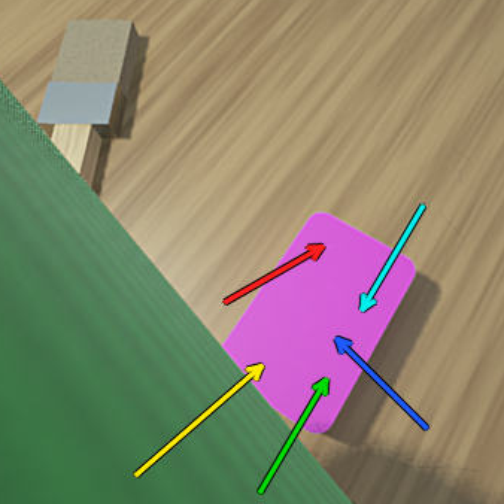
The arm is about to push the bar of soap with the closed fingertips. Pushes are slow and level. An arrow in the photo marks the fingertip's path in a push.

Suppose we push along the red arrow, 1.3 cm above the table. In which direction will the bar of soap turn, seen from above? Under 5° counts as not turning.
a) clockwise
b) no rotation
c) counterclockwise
a
